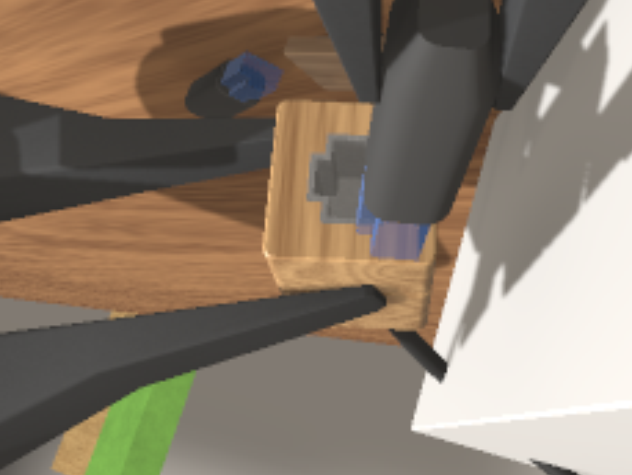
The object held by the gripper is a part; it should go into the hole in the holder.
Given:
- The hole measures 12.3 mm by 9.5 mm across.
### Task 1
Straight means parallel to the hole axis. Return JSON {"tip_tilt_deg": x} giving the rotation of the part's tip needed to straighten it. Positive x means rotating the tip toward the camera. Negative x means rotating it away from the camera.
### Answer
{"tip_tilt_deg": -4}
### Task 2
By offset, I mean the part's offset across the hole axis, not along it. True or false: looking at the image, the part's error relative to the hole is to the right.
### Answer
True
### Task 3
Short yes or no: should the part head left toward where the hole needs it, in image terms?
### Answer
Yes
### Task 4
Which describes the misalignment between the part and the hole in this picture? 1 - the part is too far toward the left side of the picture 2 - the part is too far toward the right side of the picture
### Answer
2
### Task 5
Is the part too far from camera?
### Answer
No
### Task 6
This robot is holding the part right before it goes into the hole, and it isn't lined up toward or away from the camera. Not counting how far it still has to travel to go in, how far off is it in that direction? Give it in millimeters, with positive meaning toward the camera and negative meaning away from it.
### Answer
+7.7 mm
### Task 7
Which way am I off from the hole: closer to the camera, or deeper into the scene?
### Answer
Closer to the camera.
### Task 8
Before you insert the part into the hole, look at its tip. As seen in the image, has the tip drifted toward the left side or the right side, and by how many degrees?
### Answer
The left side, 6 degrees
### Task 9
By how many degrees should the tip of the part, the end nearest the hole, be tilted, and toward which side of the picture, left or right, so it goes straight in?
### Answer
6° to the right
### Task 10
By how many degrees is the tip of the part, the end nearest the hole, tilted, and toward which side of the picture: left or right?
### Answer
6° to the left
